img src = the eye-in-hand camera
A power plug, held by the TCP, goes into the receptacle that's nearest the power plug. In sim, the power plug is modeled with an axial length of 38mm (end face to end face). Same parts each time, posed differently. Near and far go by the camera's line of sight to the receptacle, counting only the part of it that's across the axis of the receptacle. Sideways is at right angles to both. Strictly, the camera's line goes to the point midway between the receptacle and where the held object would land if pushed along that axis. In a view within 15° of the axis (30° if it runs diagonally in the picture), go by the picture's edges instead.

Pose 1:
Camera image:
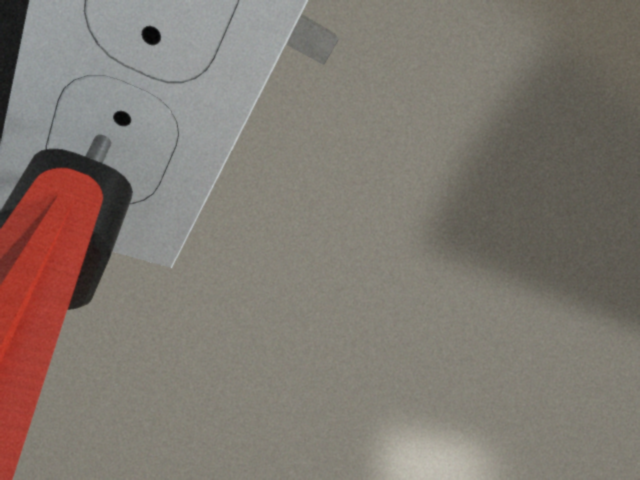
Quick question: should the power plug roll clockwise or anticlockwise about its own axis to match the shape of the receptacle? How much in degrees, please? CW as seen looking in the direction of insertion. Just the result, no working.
0°
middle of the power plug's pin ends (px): (96, 162)
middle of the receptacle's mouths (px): (112, 146)
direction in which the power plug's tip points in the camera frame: [0.00, -0.77, 0.64]

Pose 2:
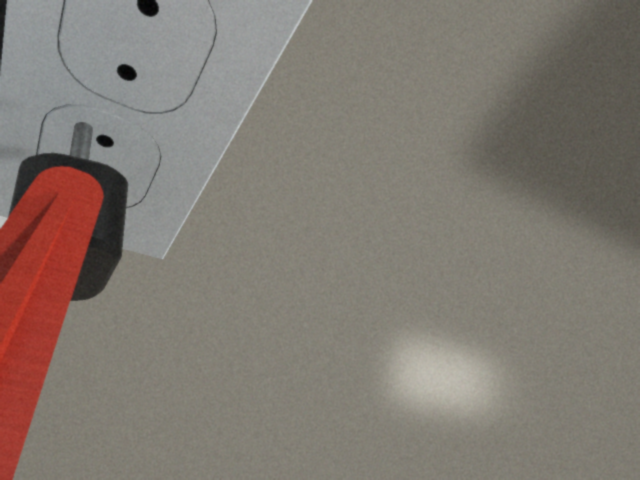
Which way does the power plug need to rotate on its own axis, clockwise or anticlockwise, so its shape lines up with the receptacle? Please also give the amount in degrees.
0°
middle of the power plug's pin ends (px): (78, 147)
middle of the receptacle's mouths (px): (98, 162)
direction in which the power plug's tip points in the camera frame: [-0.11, -0.89, 0.45]
